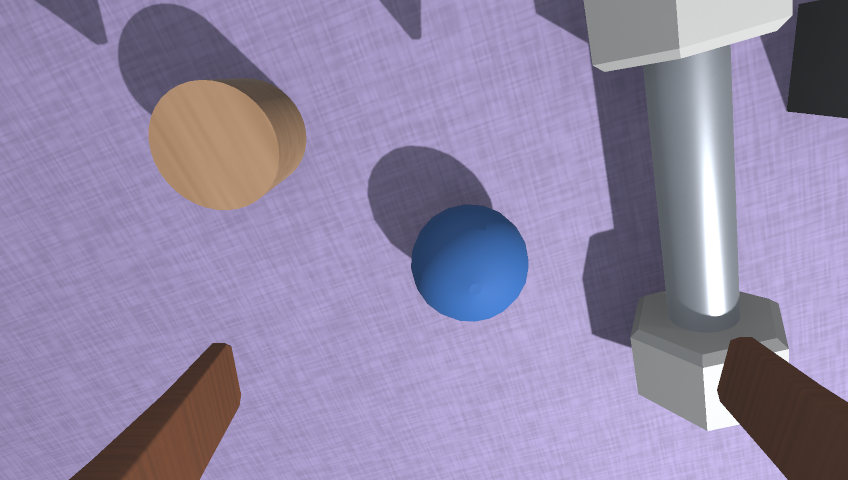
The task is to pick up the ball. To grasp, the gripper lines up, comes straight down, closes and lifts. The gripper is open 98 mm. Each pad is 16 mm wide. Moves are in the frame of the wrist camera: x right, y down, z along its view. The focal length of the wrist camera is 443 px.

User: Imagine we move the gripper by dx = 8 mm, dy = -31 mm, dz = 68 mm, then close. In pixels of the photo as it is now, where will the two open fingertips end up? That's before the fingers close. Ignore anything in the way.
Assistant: [338, 227] and [615, 223]

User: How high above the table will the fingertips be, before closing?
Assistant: 29 mm

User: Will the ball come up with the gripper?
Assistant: No

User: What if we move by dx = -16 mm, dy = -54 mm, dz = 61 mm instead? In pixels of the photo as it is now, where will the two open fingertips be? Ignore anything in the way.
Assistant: [266, 160] and [554, 156]

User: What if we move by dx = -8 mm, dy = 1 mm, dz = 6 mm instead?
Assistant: [212, 369] and [669, 364]

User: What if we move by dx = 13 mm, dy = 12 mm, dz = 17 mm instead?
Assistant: [322, 401] and [732, 396]

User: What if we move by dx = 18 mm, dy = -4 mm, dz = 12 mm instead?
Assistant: [337, 339] and [764, 334]

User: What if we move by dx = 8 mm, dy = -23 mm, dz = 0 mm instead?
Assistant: [276, 256] and [763, 249]

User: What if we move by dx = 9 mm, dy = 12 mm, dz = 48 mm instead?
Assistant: [330, 364] and [648, 360]

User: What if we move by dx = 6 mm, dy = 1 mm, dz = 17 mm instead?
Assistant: [290, 356] and [700, 352]
